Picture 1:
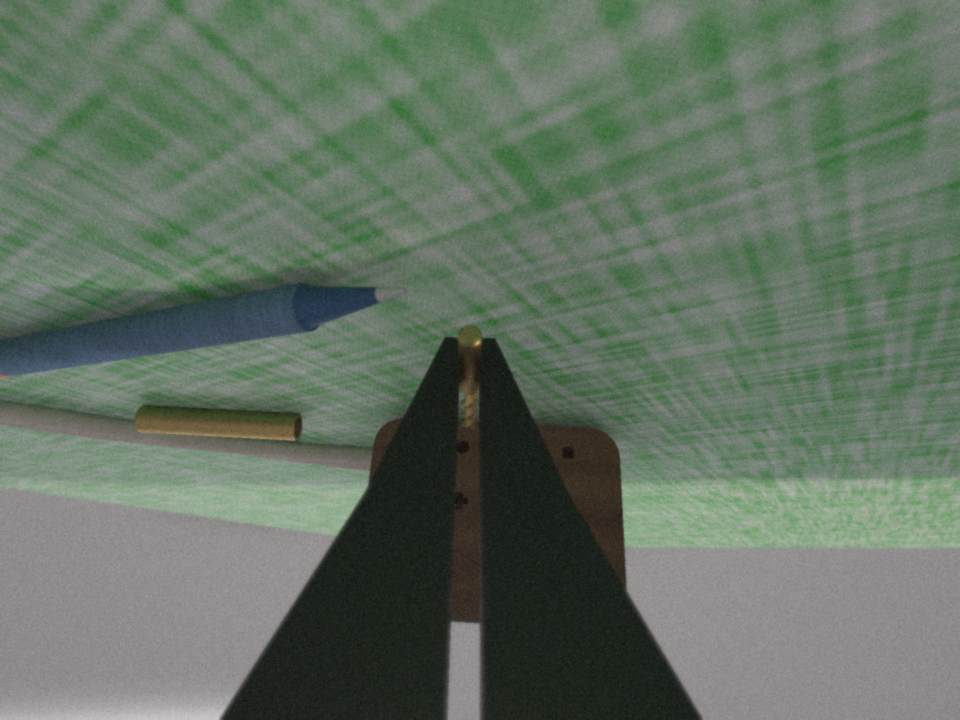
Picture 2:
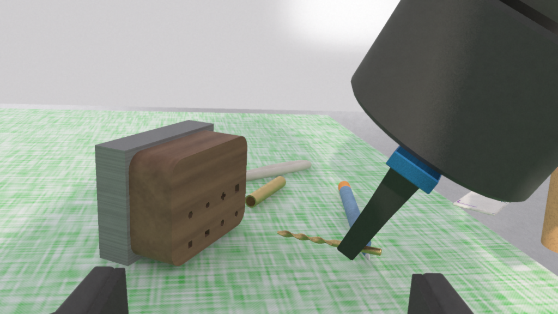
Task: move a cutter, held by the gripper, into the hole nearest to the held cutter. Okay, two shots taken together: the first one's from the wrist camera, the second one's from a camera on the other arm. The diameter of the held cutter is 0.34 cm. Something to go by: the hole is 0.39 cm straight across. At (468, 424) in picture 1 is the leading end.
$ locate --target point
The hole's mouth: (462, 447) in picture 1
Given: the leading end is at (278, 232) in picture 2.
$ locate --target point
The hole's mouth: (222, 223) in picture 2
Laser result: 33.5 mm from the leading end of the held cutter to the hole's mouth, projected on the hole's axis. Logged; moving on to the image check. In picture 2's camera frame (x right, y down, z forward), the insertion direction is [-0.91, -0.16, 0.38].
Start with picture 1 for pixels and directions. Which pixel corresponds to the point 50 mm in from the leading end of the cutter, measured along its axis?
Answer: (470, 341)
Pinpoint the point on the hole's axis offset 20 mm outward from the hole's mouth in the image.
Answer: (462, 427)
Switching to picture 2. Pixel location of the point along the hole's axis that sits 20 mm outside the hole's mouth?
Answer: (255, 231)
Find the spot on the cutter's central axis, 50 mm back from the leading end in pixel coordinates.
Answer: (375, 251)
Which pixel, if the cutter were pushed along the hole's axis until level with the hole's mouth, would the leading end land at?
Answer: (221, 218)
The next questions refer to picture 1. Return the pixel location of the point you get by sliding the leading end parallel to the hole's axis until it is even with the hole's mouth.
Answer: (467, 457)
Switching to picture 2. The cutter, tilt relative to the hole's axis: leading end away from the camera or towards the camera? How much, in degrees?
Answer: Away, 1°
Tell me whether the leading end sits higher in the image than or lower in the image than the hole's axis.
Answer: Higher
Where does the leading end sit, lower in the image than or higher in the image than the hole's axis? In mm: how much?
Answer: Higher, 2.0 mm
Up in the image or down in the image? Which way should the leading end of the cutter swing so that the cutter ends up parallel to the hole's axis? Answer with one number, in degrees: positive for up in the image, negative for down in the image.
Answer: 2
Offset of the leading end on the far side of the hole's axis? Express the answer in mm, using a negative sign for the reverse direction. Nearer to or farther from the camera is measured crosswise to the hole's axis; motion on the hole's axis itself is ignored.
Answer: -2.8
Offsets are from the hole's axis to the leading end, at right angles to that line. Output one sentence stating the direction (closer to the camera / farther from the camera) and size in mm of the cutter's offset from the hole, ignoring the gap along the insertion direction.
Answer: The cutter is 2.8 mm closer to the camera.
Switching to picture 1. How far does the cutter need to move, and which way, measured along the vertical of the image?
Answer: 3.1 mm toward the top
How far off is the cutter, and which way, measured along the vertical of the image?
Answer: 3.1 mm toward the bottom
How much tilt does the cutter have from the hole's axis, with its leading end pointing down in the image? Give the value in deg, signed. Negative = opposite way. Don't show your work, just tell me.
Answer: -2
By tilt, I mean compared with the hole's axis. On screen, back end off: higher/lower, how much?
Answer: Lower, 2°
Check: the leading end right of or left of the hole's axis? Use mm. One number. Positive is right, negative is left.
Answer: 1.5
